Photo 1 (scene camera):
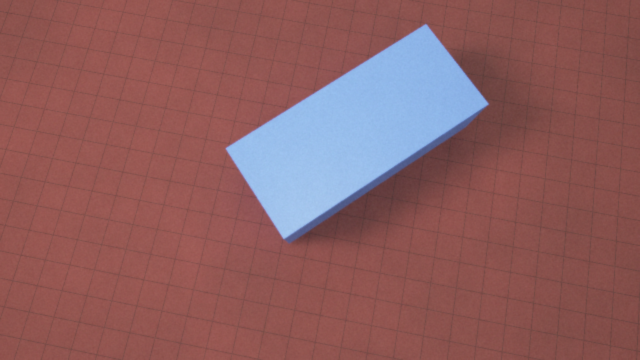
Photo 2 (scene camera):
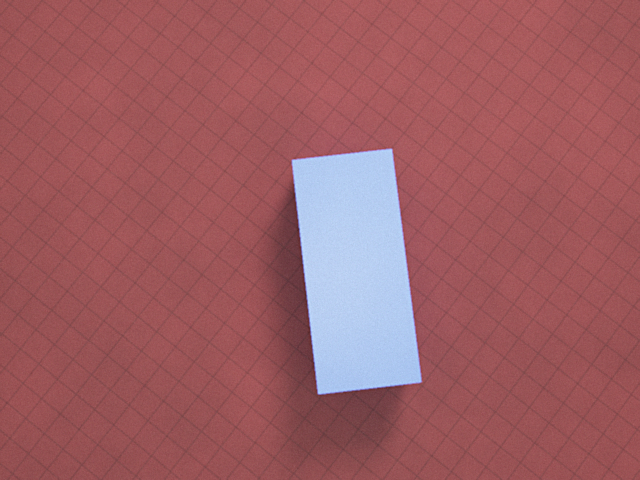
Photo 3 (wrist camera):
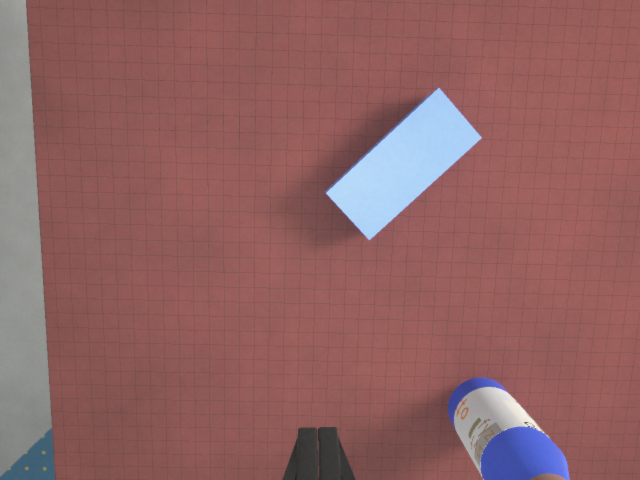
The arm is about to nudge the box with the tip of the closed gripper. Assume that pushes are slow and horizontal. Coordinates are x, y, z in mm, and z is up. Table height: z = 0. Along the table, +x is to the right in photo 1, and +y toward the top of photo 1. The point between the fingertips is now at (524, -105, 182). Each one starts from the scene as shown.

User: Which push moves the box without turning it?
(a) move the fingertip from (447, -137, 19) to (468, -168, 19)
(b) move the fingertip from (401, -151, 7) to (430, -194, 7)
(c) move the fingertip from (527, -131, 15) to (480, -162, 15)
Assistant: (c)

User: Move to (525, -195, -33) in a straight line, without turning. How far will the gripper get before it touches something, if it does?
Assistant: About 199 mm

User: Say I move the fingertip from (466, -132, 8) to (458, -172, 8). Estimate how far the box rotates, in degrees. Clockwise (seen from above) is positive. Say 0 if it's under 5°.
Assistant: 24
